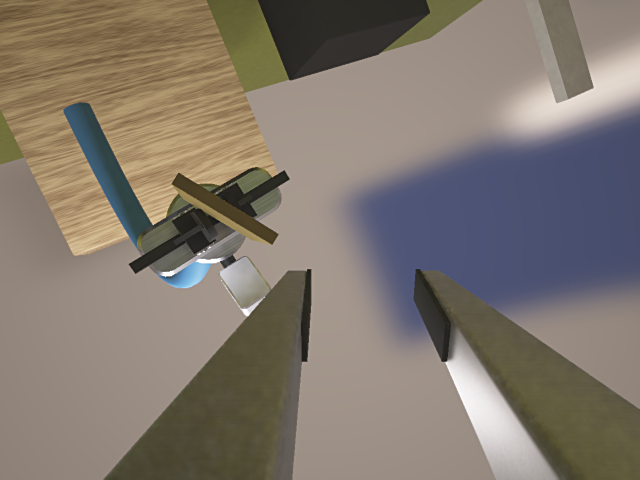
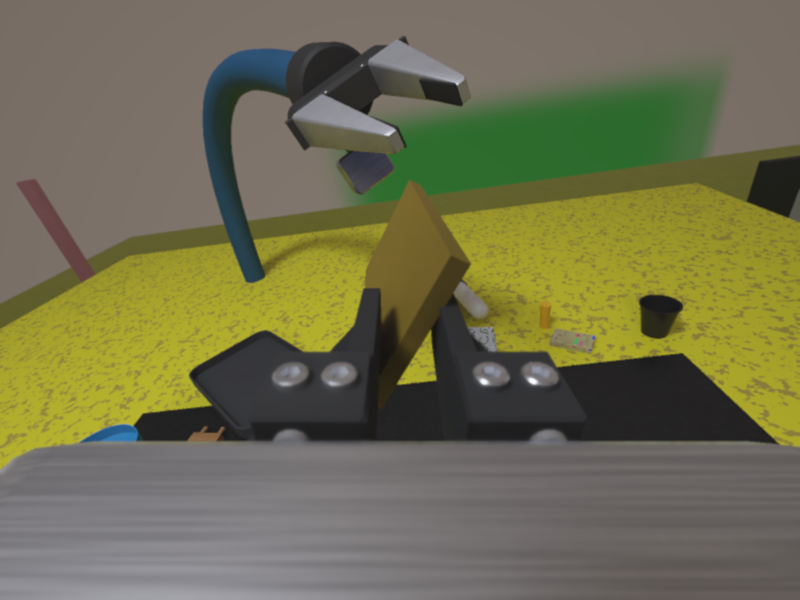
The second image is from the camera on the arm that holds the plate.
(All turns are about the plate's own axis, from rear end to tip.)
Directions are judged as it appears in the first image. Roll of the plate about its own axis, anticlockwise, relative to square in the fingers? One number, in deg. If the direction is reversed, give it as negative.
+26
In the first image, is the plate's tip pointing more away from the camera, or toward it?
Toward
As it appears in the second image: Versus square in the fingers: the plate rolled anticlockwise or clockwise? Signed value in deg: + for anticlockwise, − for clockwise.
-26
